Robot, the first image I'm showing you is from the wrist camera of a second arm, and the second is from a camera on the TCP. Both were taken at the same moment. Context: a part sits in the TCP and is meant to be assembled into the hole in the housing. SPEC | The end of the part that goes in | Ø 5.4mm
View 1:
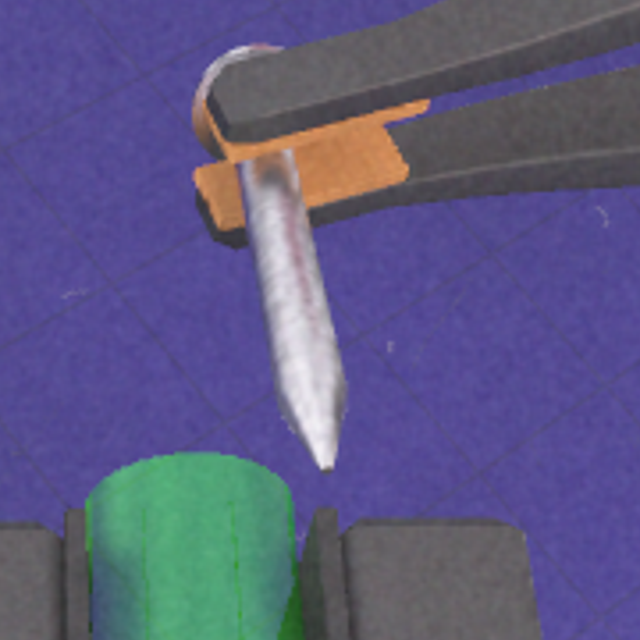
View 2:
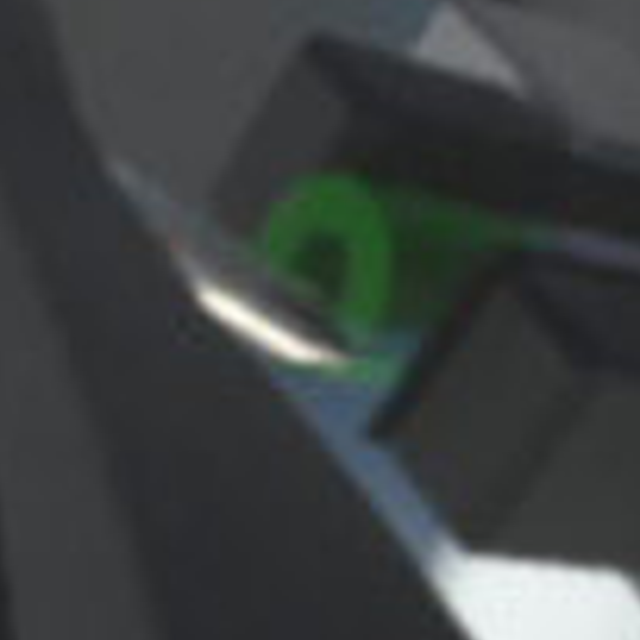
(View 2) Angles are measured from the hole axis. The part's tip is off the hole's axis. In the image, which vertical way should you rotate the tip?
Up
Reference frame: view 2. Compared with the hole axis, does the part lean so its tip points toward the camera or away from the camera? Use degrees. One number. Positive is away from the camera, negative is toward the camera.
8.6
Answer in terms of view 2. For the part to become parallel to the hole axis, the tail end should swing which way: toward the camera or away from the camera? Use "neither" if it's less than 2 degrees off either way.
away
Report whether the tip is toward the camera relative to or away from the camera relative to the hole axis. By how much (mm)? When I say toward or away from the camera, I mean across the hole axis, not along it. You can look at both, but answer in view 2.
toward, 8.5 mm
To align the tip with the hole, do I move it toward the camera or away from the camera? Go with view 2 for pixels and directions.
away
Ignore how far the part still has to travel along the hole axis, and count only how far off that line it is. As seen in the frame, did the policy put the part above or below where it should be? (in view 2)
Below
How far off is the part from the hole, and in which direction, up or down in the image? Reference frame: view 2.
5.5 mm down
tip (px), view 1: (327, 470)
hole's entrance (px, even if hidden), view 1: (187, 511)
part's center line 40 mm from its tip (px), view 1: (267, 177)
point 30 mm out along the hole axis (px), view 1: (169, 187)
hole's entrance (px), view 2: (318, 273)
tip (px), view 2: (354, 358)
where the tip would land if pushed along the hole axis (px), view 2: (387, 364)
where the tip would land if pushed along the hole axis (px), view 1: (331, 509)
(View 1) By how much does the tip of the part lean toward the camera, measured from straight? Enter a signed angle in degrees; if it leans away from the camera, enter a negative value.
15.9°
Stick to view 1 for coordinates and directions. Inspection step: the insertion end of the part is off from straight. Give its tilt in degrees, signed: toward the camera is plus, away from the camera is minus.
15.9°
